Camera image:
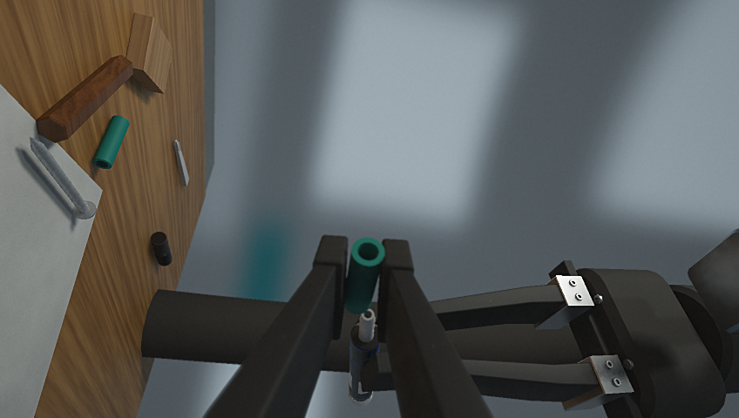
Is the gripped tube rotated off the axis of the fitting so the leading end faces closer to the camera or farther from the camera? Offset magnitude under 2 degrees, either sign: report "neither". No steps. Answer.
neither
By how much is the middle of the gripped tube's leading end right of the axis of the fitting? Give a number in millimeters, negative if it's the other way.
-4.5
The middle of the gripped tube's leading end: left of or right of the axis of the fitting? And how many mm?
left, 4.5 mm
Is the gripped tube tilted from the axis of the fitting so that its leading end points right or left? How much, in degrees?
left, 5 degrees
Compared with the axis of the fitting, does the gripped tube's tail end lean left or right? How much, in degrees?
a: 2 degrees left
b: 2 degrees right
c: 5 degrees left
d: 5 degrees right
d
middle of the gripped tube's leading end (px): [356, 301]
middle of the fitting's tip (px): [367, 314]
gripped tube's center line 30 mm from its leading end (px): [366, 258]
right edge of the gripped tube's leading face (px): [370, 303]
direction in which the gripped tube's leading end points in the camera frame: [-0.12, 0.62, 0.77]
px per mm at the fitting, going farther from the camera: 2.4
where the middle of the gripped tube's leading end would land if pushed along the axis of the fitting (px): [356, 313]
